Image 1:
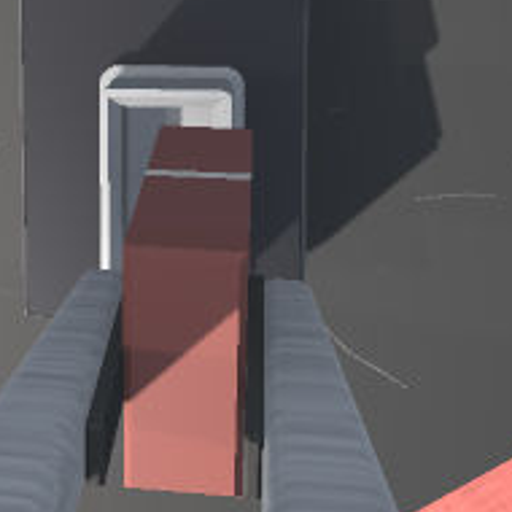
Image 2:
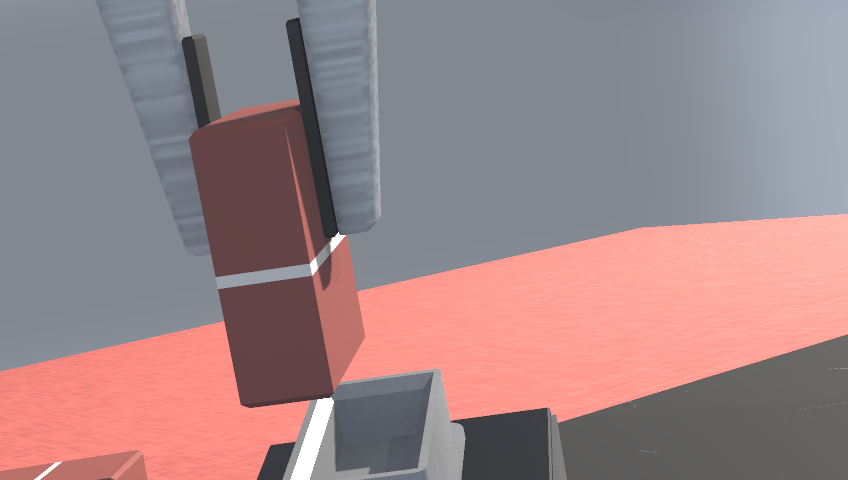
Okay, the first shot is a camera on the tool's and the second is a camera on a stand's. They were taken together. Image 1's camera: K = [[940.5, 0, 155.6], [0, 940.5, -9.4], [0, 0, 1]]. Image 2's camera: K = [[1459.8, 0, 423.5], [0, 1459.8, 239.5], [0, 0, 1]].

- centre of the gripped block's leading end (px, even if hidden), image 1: [205, 219]
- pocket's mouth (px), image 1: [165, 203]
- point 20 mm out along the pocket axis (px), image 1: [152, 245]
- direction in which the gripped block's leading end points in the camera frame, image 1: [0.11, -0.20, 0.97]
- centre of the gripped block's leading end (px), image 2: [307, 374]
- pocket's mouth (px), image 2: [366, 424]
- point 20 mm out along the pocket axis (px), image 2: [342, 309]
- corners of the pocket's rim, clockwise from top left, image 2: [331, 390], [421, 377], [405, 463], [303, 477]
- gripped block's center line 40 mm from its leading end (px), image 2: [261, 127]
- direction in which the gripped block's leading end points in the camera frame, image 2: [0.16, 0.97, 0.18]
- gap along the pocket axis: 10.4 mm
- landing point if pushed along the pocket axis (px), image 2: [320, 433]
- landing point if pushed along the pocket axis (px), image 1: [208, 198]
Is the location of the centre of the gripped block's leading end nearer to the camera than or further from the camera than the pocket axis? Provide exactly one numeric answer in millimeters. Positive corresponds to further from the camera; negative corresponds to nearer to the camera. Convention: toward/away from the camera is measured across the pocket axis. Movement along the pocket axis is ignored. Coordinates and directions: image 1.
-2.8
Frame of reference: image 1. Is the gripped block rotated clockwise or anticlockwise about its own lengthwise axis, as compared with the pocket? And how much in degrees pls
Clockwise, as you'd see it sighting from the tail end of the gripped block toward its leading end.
clockwise, 1 deg
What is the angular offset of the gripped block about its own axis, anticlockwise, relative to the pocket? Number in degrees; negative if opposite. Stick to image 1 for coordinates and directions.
-1
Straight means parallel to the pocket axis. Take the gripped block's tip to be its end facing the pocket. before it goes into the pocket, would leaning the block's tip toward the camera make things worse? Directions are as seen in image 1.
yes
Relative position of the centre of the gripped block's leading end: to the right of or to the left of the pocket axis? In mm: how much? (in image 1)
right, 6.9 mm
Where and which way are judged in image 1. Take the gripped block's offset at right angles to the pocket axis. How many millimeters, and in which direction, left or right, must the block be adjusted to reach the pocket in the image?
6.9 mm, left
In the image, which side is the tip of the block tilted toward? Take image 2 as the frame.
Left
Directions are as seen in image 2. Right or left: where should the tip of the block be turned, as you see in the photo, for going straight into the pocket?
right
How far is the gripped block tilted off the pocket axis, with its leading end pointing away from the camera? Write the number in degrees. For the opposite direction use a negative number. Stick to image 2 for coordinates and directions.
-6
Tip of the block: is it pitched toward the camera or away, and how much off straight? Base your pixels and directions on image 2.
Toward, 6°
